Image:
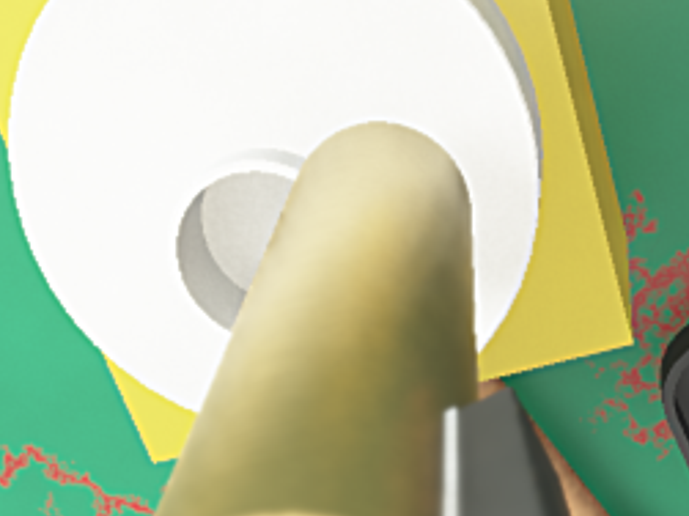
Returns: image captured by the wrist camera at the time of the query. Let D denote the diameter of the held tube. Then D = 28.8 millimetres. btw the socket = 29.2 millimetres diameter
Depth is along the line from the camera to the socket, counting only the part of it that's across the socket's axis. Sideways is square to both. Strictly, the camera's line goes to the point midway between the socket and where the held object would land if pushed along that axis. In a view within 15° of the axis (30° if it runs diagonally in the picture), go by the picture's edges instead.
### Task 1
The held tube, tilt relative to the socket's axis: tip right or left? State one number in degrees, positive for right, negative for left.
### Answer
-3
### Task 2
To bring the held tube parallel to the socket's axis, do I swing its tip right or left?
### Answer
Right
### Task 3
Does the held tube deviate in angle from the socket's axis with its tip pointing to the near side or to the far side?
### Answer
Far side
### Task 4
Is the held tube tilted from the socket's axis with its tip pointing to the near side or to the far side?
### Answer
Far side
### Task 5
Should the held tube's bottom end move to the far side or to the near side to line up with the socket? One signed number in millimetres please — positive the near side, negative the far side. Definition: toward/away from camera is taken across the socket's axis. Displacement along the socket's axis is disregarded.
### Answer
-17.9
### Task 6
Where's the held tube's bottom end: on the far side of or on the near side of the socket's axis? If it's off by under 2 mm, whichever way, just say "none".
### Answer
Near side
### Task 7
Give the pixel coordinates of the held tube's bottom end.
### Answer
(380, 215)
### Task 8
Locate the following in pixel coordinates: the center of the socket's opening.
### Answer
(262, 259)
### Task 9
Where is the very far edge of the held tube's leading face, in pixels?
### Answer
(339, 292)
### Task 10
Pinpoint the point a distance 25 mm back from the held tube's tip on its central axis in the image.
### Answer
(372, 262)
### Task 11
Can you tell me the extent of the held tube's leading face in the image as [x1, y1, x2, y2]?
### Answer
[289, 121, 471, 303]
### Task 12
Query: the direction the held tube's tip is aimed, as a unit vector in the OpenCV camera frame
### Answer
[0.01, -0.50, 0.87]
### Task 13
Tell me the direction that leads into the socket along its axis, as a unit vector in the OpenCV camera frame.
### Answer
[0.10, -0.54, 0.84]
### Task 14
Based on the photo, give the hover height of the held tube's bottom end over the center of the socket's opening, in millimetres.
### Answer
3.8 mm
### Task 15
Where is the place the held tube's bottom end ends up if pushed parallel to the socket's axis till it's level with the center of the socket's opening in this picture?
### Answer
(383, 207)
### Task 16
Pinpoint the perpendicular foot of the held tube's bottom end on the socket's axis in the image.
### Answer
(257, 267)
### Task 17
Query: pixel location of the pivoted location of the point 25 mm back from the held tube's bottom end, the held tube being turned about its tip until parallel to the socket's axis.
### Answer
(357, 269)
